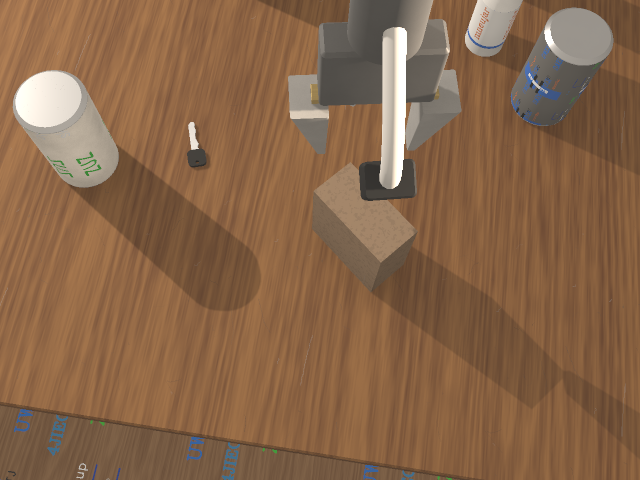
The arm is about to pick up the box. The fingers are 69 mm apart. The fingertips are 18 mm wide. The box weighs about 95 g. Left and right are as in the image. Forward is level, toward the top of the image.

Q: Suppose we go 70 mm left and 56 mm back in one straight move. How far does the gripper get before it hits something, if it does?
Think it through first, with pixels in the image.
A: Path of the gripper's tip: (365, 143) to (281, 203)
Height above the table: 147 mm to 147 mm
Nothing is in the way.
Answer: All the way
